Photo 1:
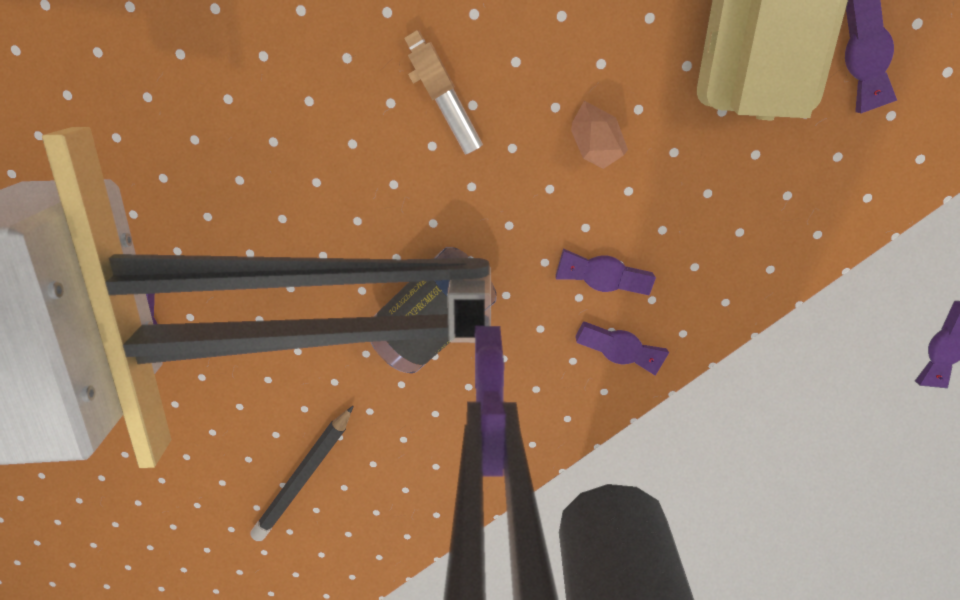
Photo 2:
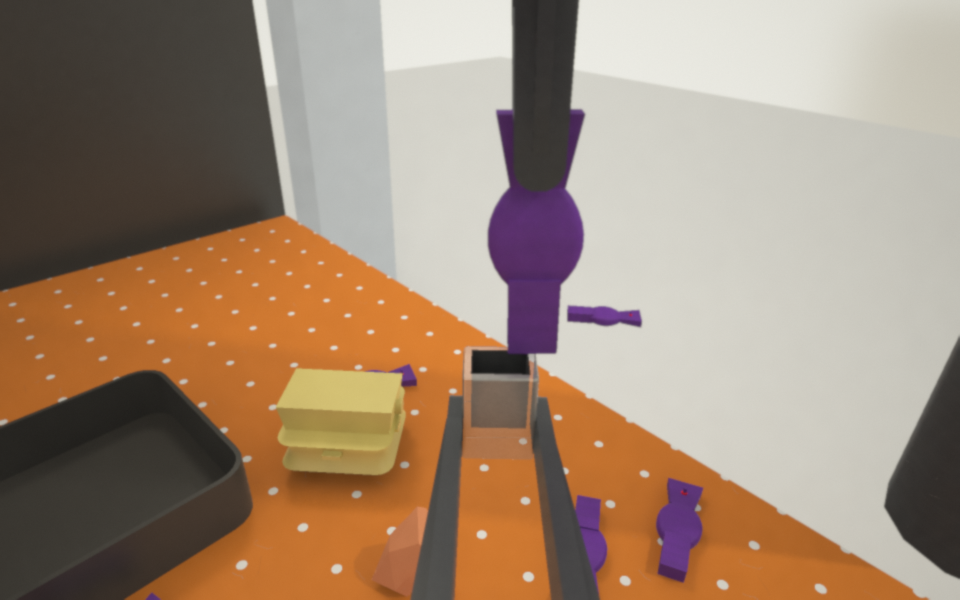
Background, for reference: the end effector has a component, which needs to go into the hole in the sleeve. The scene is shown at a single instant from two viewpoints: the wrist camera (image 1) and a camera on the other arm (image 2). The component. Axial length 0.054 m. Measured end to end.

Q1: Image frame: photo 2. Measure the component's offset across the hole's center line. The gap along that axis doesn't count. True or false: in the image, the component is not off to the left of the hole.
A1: True
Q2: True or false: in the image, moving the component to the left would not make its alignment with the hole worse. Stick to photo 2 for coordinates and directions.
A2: True
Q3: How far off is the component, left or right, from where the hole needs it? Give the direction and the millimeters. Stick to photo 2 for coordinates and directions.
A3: 7.1 mm right
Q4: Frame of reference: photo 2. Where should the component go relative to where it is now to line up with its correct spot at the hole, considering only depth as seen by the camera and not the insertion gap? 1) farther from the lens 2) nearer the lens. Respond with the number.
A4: 2
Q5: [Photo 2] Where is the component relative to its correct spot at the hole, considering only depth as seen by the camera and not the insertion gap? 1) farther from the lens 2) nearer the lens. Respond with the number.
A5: 1
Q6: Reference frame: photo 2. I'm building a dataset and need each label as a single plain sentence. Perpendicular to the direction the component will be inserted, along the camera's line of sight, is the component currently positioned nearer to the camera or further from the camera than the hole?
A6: It is positioned further from the camera.
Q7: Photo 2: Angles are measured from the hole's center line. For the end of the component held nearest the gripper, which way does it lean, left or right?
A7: left
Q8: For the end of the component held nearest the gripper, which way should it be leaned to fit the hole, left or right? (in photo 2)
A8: right
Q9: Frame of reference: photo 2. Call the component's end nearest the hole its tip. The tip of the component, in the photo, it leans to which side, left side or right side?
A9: right
